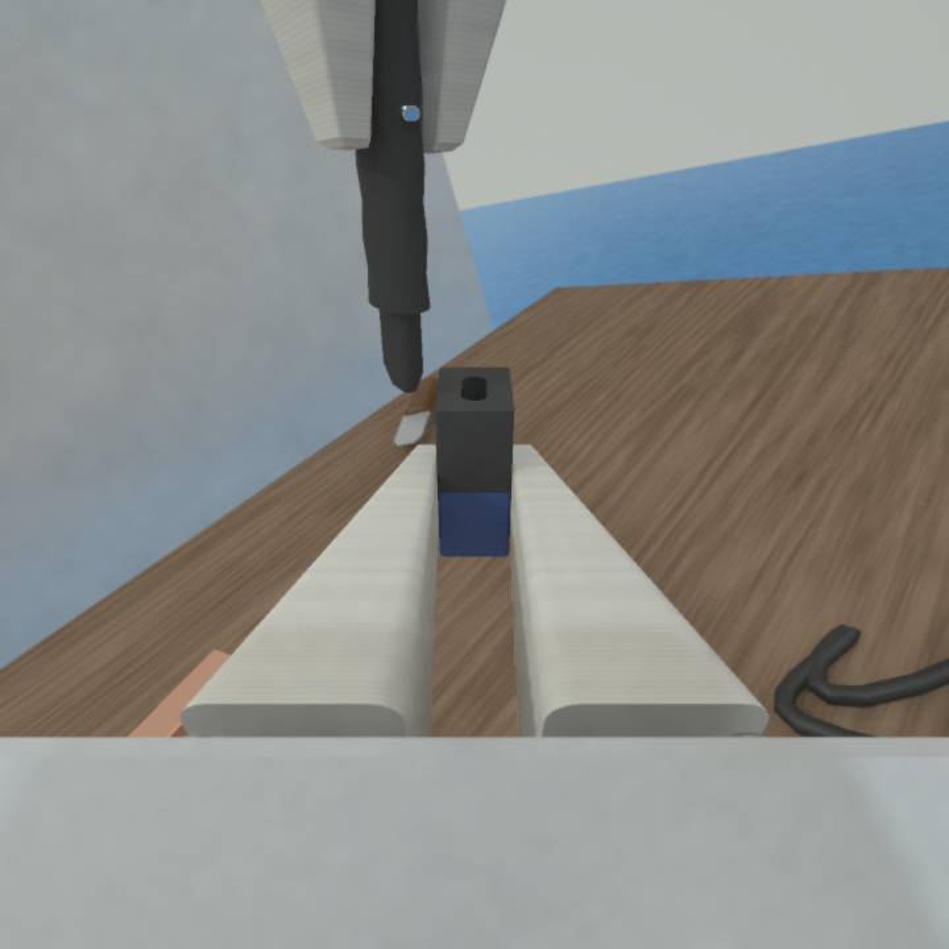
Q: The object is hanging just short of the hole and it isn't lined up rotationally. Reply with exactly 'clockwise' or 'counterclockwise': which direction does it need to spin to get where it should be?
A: clockwise
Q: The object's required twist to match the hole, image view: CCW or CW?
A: CW
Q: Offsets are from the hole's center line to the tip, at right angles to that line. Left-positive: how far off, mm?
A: 9.7 mm
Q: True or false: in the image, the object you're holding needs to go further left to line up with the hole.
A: False
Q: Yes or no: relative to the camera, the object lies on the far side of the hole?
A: Yes
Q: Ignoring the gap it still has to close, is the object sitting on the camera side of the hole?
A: No
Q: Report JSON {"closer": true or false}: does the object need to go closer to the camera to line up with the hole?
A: {"closer": true}
